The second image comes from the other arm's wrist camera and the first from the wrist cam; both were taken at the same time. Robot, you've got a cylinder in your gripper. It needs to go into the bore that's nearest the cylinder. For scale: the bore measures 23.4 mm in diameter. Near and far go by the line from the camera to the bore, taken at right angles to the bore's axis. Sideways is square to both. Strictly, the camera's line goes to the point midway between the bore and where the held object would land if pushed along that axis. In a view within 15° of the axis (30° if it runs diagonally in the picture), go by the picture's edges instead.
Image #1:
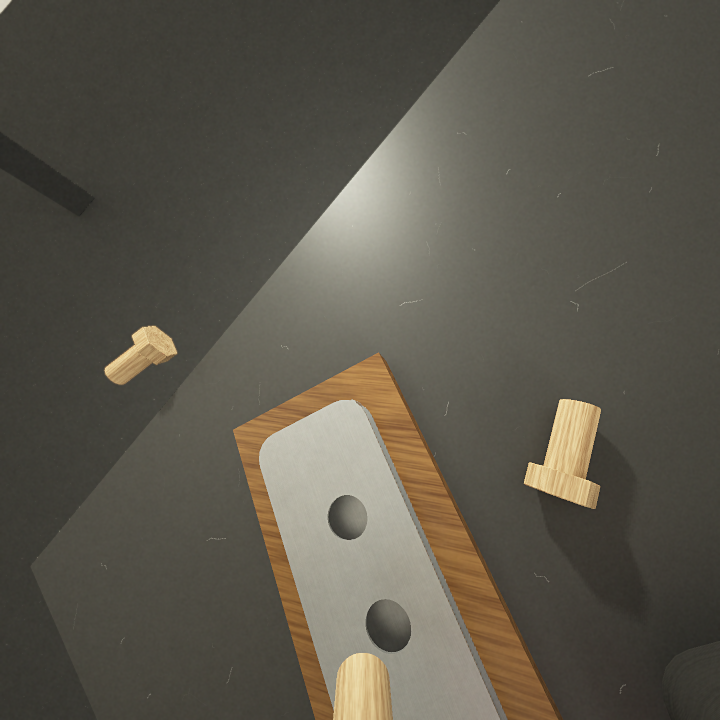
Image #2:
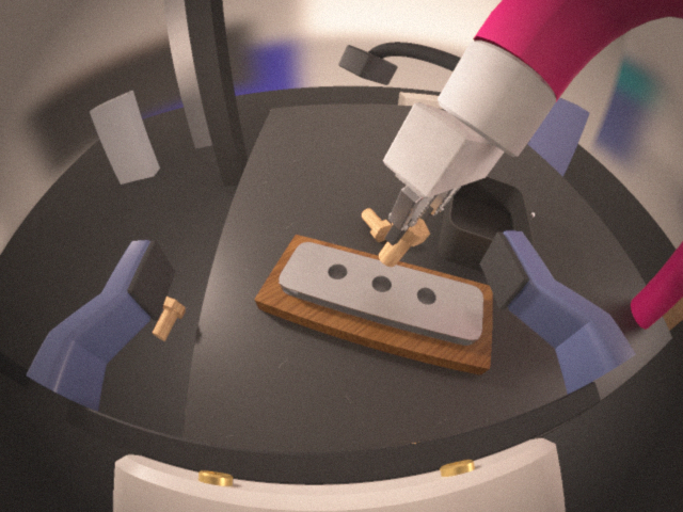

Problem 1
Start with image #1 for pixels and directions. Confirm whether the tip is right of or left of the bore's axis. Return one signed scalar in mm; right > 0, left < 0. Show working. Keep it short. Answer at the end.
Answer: Tip at [363, 679], bore at [387, 626]
Gap along the axis ≈ 44.1 mm
Pushed straight in, it lands at [387, 627]
Its miss has a component of 0.8 px right
Scale that way ≈ 2.21 px/mm
Offset = 0.8 / 2.21 = 0.4 mm
Answer: +0.4
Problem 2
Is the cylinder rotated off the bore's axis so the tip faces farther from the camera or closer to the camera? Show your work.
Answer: Tip at [363, 679]
10 mm back along its center line: [363, 704]
If it were straight, that would be at [355, 696]
The difference has a component of 2.3 px farther from the camera
At about 3.04 px/mm, that's 2.3 / 3.04 = 0.8 mm
Its tail end leans asin(0.8 / 10) = 5° that way, so its tip points closer to the camera
Answer: Closer
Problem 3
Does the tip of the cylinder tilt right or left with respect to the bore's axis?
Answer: Left
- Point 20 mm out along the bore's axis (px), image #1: [378, 646]
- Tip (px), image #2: [387, 259]
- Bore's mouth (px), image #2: [381, 283]
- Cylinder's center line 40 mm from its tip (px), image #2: [407, 232]
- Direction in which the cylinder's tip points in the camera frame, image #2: [-0.36, 0.64, 0.68]
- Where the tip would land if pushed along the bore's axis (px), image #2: [382, 284]
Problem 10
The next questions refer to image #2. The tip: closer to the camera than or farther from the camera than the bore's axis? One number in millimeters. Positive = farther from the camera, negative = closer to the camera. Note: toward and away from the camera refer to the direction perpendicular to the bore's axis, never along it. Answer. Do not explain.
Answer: -0.3
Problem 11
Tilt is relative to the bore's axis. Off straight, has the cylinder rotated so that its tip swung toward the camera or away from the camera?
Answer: Toward the camera
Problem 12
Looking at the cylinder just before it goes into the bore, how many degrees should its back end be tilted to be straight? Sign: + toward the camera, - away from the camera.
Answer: +8°
